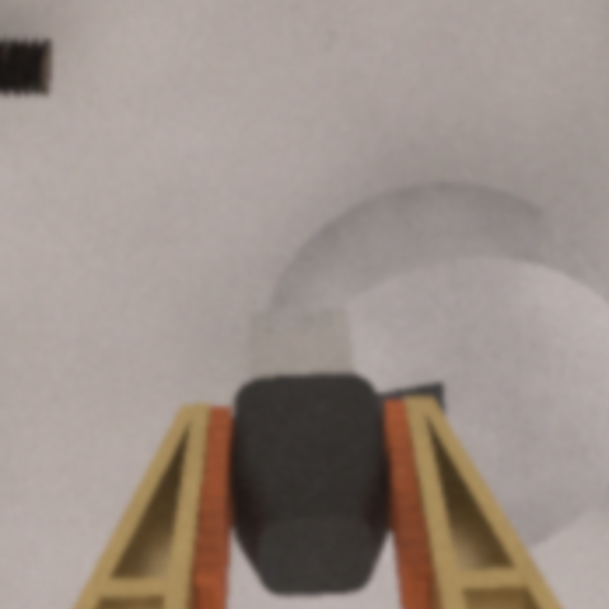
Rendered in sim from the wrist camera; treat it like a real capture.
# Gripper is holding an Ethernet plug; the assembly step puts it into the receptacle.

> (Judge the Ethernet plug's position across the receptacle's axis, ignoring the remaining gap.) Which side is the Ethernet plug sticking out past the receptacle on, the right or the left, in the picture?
left

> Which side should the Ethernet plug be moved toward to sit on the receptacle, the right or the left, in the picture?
right

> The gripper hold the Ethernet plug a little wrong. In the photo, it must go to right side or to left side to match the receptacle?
Right side

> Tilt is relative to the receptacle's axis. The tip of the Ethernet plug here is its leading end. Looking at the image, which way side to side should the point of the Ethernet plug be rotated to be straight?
Left

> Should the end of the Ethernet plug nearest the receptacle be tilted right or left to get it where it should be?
left

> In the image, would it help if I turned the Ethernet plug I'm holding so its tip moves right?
No

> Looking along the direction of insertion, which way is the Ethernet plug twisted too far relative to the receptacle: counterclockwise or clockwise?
clockwise

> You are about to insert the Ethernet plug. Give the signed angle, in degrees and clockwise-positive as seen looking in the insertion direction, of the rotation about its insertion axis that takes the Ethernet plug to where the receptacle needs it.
-5°

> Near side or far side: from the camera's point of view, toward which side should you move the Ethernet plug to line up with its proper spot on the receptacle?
Far side
